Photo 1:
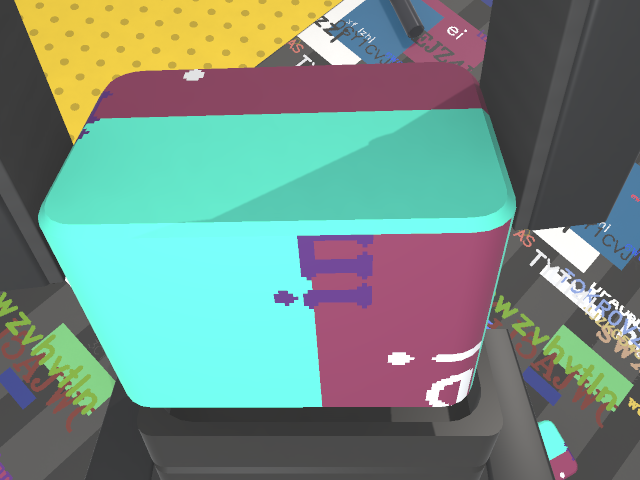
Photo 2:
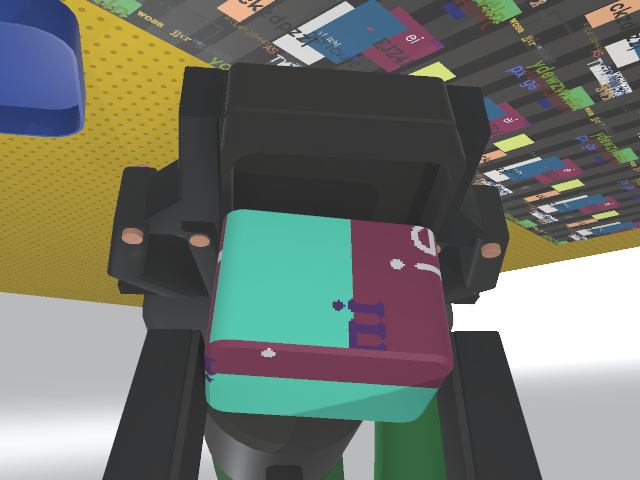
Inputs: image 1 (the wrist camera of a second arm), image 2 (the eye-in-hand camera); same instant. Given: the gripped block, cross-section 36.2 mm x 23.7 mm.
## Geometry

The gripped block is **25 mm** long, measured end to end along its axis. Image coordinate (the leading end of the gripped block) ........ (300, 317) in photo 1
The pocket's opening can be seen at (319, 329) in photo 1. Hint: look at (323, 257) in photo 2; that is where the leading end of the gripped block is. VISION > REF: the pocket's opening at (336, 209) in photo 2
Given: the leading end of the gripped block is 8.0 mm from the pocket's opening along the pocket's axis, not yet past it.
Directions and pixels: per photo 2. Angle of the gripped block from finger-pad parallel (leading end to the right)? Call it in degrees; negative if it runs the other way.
0
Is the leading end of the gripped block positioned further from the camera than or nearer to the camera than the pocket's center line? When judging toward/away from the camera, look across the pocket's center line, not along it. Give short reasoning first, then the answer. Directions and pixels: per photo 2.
Photo 2: leading end at (323, 257), pocket at (336, 209)
Photo 1: leading end at (300, 317), pocket at (319, 329)
Let g be the gap along the axis, d the offset away from photo 2's camera, and s the offset to the right in photo 2
s ≈ -2.9 mm
In photo 2 it looks 8.5 mm out along the axis: 0.75 g + 0.67 d + 0.01 s = 8.5
In photo 1 it looks 1.4 mm out along the axis: 0.6 g - 0.79 d + 0.13 s = 1.4
Solving: g = 8.0 mm, d = 3.8 mm
So: Further
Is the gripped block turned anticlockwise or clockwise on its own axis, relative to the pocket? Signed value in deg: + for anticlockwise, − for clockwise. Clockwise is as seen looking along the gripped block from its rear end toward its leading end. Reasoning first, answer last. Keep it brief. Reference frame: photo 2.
Across its leading end, its midline runs from (227, 249) to (417, 266)
Matched to the pocket, that would run from (227, 250) to (417, 264)
So it's rolled about 1° clockwise
So: -1
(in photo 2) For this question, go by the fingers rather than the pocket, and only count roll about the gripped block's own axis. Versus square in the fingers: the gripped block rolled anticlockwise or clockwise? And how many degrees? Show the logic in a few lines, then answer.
Across its leading end, its midline runs from (227, 249) to (417, 266)
Square in the fingers, that would run from (228, 257) to (419, 258)
So it's rolled about 8° clockwise
So: 8° clockwise
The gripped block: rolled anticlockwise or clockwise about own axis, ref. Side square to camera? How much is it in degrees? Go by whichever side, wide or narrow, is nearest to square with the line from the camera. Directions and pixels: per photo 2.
8° clockwise
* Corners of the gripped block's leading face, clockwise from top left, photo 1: (171, 249), (441, 245), (468, 403), (127, 404)
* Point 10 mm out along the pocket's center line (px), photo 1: (319, 278)
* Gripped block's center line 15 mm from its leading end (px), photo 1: (290, 221)
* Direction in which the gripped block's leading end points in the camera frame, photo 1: [0.05, 0.71, 0.70]
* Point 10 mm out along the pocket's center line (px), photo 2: (339, 252)
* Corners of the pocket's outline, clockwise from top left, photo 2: (231, 151), (457, 164), (420, 256), (231, 248)
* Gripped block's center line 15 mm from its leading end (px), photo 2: (323, 330)
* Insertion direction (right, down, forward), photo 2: [-0.04, -0.78, 0.63]
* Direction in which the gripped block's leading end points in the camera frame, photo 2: [0.01, -0.78, 0.63]
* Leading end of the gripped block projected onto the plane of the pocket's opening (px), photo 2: (322, 223)
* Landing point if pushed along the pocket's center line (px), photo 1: (302, 357)
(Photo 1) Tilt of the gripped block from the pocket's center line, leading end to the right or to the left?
Right
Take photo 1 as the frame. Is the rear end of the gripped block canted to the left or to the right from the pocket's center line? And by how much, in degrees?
3° left
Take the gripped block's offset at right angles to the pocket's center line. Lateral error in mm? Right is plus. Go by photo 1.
-2.3 mm
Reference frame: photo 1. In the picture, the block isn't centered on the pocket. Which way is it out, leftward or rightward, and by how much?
Leftward, 2.3 mm
